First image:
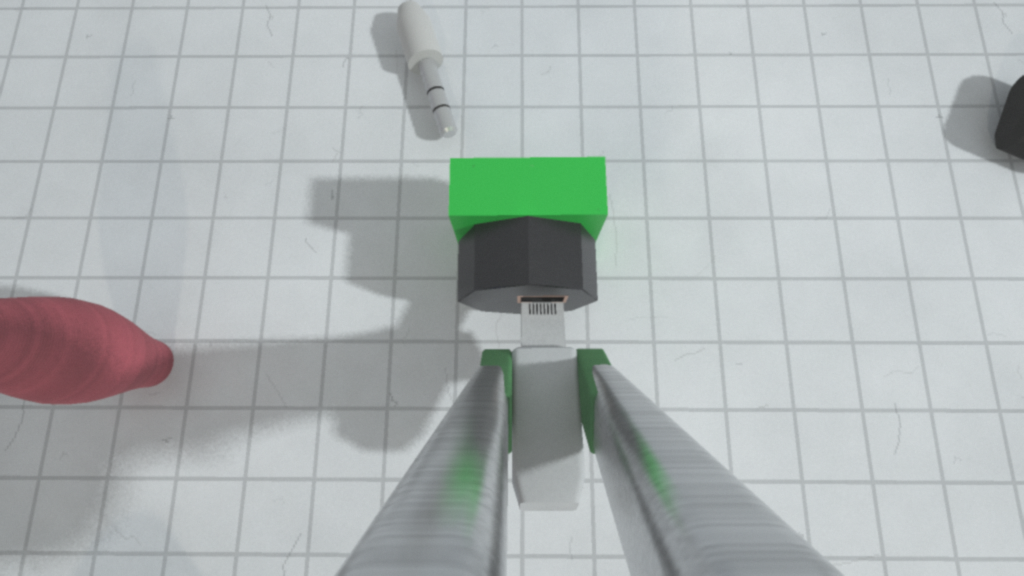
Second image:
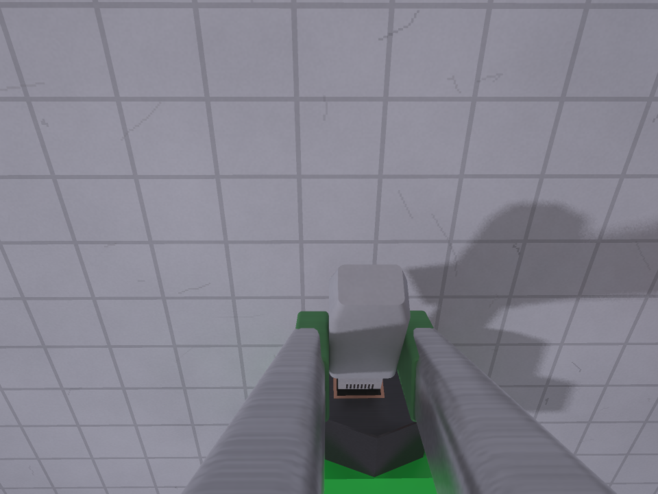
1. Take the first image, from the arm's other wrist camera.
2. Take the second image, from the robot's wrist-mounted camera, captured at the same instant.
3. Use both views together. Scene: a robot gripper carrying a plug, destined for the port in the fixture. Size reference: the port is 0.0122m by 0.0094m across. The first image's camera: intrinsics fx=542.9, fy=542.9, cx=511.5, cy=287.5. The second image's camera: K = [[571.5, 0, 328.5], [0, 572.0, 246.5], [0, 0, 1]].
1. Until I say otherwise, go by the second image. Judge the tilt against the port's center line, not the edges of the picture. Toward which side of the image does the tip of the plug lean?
Left
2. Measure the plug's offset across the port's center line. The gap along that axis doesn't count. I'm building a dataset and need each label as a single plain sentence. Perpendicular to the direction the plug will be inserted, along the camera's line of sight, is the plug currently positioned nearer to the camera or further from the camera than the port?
It is positioned further from the camera.
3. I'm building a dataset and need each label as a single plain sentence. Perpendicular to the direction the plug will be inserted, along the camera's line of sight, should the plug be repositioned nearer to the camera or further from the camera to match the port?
It should be repositioned nearer to the camera.
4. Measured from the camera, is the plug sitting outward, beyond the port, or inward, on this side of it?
Outward
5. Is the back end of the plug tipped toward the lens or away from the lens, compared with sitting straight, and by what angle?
Toward the lens, 20°
